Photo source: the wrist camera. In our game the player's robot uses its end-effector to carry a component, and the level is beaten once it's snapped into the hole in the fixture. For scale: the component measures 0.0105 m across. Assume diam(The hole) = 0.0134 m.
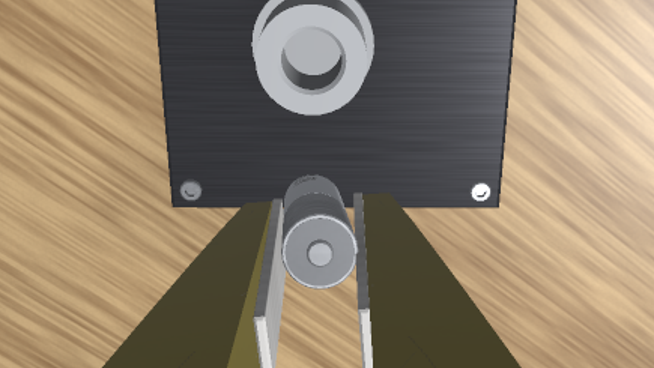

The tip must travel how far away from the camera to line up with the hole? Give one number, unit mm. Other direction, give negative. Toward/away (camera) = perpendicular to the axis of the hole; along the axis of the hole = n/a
-15.5
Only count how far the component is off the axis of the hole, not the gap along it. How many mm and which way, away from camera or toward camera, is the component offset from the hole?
15.5 mm away from the camera.
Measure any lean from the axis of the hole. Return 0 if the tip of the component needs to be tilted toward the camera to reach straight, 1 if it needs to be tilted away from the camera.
0
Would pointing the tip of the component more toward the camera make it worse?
No
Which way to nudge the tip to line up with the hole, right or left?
left
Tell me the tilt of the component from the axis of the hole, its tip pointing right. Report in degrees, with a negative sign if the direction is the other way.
-1.6
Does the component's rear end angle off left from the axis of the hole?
no
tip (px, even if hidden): (312, 202)
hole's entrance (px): (311, 61)
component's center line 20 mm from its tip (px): (315, 221)
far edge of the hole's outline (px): (309, 90)
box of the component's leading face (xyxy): [285, 175, 339, 229]
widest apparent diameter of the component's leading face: 55 px
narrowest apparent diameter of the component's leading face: 54 px
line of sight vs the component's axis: 8.9°
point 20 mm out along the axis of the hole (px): (308, 85)
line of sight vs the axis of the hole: 14.0°
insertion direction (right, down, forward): [-0.02, -0.44, 0.90]
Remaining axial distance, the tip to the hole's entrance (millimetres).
Unclear when looking along the axis: probably 39 to 60 mm. A side view would settle it.
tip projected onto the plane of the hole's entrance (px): (317, 129)
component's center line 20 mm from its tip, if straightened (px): (309, 250)
